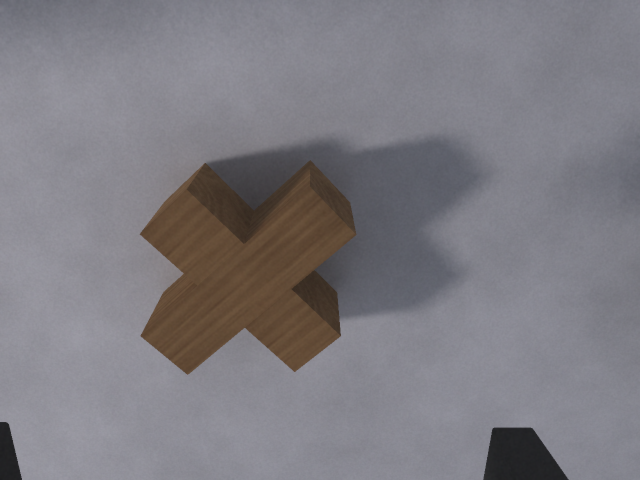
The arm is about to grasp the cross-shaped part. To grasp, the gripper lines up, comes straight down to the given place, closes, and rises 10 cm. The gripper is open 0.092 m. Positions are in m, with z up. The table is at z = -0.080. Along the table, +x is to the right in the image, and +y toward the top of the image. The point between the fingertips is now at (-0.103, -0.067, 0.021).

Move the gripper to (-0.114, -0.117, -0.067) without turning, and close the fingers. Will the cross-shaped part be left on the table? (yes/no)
yes
